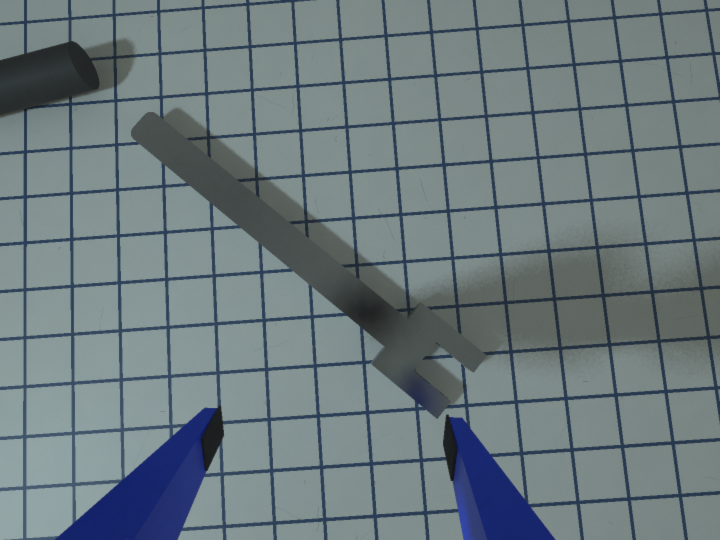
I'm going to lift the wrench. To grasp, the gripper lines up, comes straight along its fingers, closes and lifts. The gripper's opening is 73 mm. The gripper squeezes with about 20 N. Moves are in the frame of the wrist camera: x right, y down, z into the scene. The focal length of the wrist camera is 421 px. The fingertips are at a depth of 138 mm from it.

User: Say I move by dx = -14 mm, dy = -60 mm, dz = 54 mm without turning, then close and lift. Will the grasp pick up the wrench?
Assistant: No.

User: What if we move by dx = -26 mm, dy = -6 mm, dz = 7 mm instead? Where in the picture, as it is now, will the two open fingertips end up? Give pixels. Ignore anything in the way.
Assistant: (155, 396) and (364, 404)

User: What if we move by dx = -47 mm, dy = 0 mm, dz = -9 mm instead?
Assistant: (61, 430) and (296, 440)
